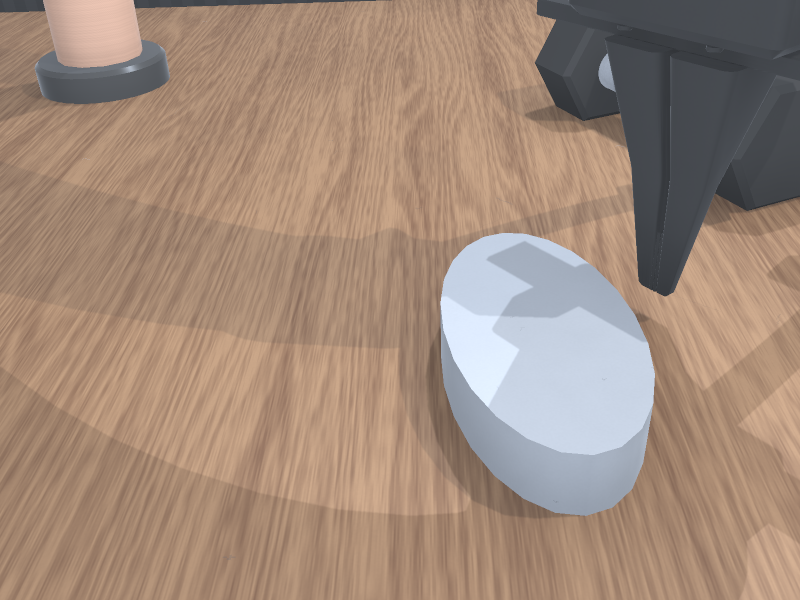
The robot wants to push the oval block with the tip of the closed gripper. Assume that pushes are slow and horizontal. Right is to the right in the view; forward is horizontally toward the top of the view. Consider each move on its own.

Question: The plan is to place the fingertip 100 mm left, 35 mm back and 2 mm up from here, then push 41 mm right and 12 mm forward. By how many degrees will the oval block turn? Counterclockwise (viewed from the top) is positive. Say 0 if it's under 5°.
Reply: -19

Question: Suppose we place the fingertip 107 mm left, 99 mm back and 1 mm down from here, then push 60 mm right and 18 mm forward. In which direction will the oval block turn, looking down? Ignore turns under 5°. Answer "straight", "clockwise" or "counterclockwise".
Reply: counterclockwise

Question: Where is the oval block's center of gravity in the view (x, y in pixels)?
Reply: (537, 350)

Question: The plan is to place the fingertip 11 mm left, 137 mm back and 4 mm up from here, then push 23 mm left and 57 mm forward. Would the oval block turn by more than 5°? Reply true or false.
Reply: false

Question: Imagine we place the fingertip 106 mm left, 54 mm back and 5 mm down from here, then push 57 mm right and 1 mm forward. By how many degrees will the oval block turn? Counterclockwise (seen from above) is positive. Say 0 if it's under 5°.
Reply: 28

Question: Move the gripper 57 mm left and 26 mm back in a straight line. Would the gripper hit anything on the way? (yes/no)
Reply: yes

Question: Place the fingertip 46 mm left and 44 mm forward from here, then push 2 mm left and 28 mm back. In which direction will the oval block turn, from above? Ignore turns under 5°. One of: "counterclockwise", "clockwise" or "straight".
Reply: straight

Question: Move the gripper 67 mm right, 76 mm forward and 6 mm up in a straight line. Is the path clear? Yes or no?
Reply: No
